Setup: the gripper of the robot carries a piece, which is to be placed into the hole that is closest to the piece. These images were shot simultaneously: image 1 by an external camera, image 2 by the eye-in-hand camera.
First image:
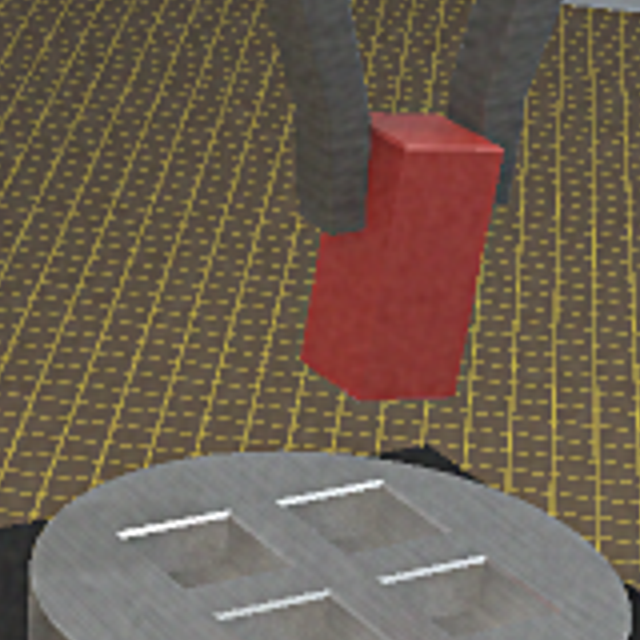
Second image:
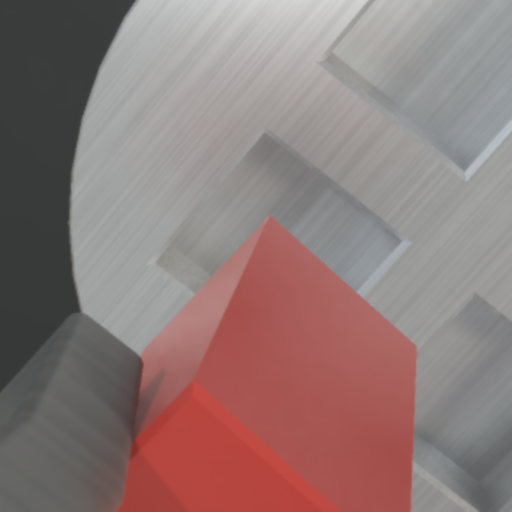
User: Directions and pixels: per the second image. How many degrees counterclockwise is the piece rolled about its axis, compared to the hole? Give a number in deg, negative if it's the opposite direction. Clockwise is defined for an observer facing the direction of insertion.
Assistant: -2
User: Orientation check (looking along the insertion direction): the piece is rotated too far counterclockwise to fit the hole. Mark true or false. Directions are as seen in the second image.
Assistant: False
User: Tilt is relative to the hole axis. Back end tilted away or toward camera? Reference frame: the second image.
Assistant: toward
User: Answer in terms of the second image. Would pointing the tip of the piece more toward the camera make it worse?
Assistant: No
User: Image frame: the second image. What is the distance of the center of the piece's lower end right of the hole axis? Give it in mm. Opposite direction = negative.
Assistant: +0.5
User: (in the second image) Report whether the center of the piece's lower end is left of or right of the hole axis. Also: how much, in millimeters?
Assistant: right, 0.5 mm
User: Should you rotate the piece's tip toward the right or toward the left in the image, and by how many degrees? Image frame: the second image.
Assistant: Toward the left, 6°
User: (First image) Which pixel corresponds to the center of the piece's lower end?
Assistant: (376, 381)
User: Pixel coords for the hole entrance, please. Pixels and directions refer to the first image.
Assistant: (364, 516)
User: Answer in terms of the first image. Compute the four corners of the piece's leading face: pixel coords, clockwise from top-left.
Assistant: (304, 364), (392, 361), (448, 399), (359, 402)
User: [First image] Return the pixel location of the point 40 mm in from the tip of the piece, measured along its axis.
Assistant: (416, 165)
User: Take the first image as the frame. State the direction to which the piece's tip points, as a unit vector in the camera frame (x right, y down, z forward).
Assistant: [-0.16, 0.87, 0.46]
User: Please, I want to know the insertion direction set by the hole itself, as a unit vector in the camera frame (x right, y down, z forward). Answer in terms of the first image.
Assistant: [-0.08, 0.84, 0.54]
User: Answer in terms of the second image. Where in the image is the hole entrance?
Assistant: (277, 254)
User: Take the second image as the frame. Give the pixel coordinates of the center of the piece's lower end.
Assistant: (279, 344)
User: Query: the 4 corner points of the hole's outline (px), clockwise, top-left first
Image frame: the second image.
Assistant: (264, 133), (403, 243), (290, 369), (154, 264)
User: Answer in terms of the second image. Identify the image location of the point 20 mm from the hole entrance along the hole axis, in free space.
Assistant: (275, 314)
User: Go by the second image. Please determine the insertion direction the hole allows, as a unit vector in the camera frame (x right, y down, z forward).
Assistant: [0.07, -0.24, 0.97]
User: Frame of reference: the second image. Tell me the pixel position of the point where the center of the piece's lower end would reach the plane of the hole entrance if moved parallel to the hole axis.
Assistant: (281, 257)
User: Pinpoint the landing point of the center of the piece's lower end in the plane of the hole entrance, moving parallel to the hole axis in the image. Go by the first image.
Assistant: (361, 516)
